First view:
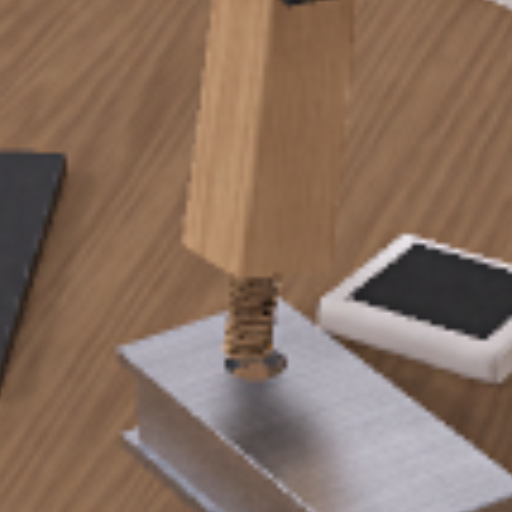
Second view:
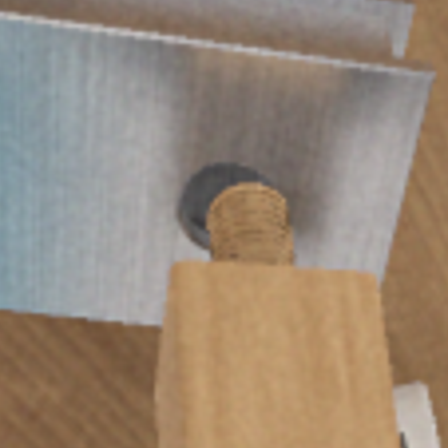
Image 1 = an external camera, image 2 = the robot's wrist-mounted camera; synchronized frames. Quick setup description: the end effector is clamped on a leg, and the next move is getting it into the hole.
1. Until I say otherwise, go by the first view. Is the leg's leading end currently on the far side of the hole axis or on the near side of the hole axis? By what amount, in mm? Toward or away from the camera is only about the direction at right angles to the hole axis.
Far side, 2 mm
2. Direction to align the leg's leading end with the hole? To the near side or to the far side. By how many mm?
Near side, 2 mm
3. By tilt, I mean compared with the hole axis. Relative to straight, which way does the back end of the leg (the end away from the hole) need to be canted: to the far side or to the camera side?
Camera side
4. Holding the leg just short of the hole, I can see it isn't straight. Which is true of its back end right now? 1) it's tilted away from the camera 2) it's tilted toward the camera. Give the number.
1
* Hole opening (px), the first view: [256, 363]
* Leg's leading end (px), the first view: [246, 353]
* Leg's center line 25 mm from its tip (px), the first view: [259, 233]
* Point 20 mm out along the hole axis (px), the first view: [253, 275]
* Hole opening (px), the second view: [227, 210]
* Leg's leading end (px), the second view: [248, 213]
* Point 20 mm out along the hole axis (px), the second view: [228, 302]
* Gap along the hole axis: 1 mm
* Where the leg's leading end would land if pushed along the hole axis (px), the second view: [247, 208]
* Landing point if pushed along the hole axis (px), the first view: [247, 359]
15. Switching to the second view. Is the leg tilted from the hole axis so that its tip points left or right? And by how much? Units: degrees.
Left, 2.9 degrees
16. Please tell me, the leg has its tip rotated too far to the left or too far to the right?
Too far to the left.
